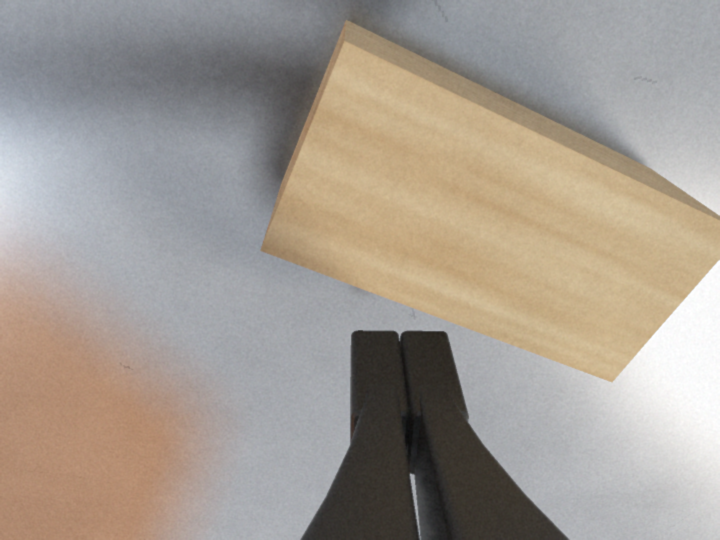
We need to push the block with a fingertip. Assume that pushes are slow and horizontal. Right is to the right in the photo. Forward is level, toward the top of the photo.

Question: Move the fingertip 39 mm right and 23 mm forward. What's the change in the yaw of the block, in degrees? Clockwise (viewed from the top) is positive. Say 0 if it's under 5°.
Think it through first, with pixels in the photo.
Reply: The push goes from (397, 359) to (625, 252).
In the photo, it goes mostly right.
The center of mass is at (481, 204). Projected to the push's height, it's at (486, 213).
The push's line passes below the center of mass.
Pushing right, below the center of mass, turns it counterclockwise.
Answer: -37
